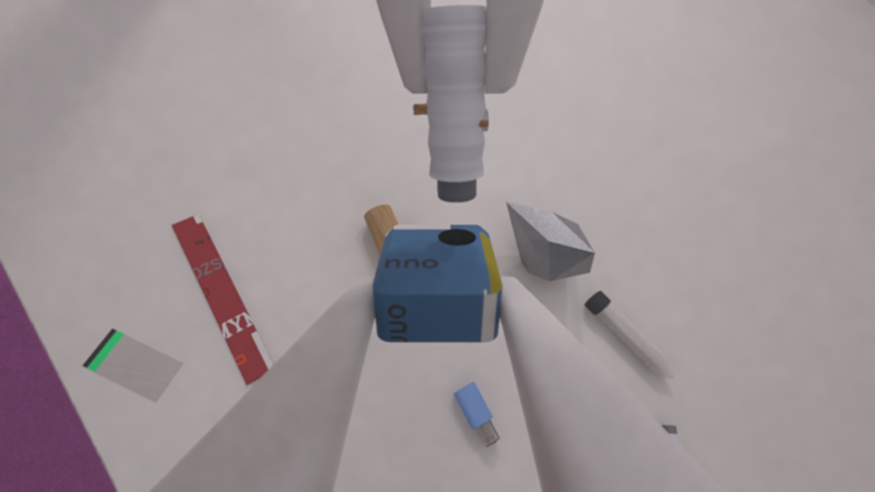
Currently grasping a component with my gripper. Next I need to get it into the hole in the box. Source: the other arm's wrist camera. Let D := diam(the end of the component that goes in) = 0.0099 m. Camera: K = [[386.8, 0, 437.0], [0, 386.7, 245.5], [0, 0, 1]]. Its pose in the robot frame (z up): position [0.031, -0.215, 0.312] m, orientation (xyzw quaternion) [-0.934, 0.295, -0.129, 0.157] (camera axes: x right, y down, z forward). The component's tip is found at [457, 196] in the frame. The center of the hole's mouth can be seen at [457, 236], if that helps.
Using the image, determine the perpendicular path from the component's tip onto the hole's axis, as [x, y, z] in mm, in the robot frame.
[1.1, 0.6, -0.9]
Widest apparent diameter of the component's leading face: 37 px
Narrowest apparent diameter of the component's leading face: 12 px
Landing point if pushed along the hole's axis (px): [455, 239]
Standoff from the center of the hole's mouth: 12.1 mm

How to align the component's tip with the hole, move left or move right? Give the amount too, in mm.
Right, 0.3 mm
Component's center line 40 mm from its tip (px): [454, 11]

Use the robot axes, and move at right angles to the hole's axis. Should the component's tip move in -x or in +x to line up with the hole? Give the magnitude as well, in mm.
+x, 1.1 mm
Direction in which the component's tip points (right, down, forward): [0.03, 0.89, 0.45]

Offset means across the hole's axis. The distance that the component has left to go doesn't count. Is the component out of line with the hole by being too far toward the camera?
Yes

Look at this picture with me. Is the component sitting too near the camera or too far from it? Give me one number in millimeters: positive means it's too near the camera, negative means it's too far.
+1.4 mm
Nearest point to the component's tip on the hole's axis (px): [458, 194]

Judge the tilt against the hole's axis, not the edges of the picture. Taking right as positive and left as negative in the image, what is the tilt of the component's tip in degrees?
2°

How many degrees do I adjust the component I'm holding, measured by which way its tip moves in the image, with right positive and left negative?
-2°
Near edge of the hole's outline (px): [456, 245]
